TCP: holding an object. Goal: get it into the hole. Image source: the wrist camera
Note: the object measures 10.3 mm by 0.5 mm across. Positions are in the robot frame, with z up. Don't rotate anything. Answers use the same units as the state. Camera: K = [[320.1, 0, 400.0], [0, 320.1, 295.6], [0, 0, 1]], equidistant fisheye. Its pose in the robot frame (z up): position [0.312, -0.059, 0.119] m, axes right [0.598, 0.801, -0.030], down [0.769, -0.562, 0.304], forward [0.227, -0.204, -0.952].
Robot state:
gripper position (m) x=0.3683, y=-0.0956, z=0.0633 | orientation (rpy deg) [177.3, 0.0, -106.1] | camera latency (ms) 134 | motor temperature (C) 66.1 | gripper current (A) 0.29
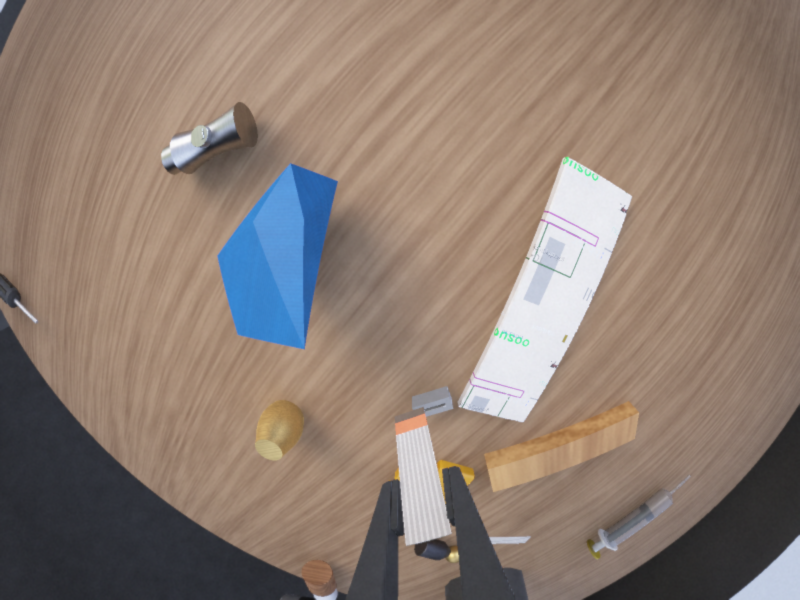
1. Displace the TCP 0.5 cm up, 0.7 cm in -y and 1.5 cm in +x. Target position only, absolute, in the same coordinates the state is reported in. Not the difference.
x=0.3833, y=-0.1026, z=0.0683
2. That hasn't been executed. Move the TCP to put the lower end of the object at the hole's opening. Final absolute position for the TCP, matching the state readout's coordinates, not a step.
x=0.3884, y=-0.0979, z=0.0385
